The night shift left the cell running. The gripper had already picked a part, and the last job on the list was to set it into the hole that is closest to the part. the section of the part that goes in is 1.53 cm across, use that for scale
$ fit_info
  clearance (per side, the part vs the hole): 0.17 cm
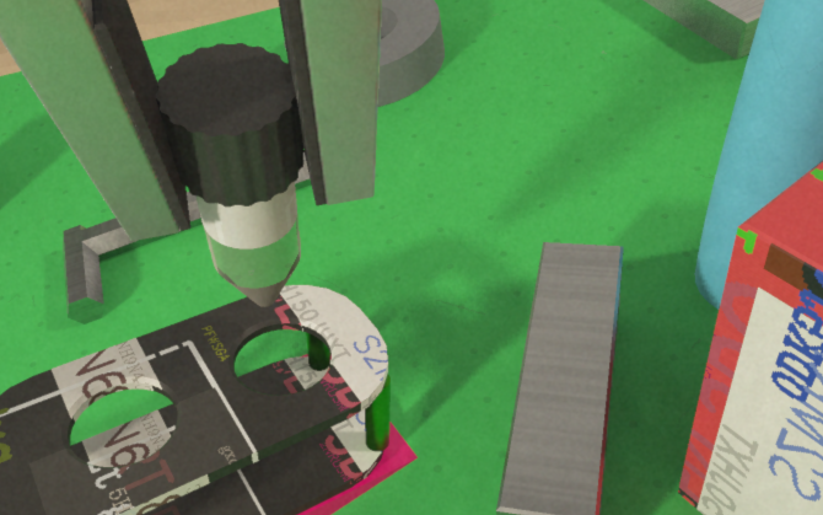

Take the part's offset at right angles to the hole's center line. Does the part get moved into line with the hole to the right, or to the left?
right
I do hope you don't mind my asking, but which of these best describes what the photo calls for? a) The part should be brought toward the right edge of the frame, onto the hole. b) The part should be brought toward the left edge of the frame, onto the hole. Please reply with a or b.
a
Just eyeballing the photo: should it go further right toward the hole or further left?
It should go further right.
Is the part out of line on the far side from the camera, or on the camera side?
On the far side from the camera, 7 mm.
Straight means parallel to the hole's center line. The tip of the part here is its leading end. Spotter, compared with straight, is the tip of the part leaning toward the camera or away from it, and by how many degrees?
Away from the camera, 12°
